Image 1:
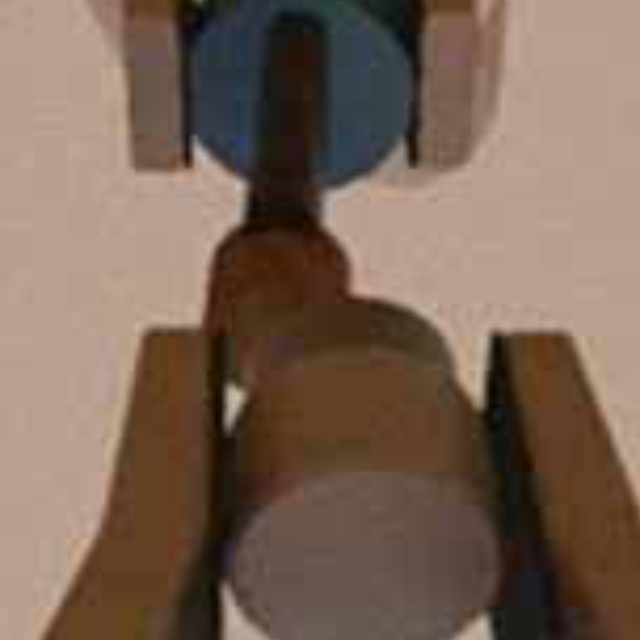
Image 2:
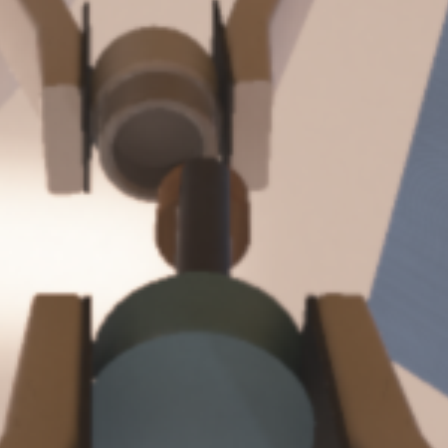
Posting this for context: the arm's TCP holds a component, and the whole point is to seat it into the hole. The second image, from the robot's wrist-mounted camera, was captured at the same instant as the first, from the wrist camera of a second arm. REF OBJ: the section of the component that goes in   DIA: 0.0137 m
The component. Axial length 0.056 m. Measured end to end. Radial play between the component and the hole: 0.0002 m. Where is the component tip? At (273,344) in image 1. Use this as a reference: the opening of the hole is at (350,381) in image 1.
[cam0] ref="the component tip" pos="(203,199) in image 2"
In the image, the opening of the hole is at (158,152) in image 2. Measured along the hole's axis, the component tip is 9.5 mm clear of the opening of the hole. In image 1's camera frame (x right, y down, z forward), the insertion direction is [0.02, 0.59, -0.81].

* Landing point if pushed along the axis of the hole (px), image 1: (275,408)
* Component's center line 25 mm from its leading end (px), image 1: (288,191)
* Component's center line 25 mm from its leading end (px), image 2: (200,286)
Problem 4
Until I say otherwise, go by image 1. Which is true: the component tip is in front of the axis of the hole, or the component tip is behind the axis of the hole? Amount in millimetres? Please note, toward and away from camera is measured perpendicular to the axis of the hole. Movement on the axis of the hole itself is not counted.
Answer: 2.4 mm behind
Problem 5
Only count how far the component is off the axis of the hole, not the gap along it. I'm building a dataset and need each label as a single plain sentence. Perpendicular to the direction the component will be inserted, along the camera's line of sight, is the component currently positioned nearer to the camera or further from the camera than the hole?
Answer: It is positioned further from the camera.
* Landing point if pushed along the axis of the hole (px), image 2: (199,168)
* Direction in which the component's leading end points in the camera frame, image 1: [-0.06, 0.64, -0.77]
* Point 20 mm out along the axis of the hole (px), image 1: (339,255)
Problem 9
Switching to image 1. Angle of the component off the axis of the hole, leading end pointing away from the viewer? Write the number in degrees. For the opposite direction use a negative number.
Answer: +3.0
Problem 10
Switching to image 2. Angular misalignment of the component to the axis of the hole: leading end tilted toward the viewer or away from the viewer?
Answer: Away
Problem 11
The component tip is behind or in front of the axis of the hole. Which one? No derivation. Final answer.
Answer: Behind
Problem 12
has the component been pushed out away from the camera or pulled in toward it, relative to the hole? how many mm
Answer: pushed out away from the camera, 3.6 mm
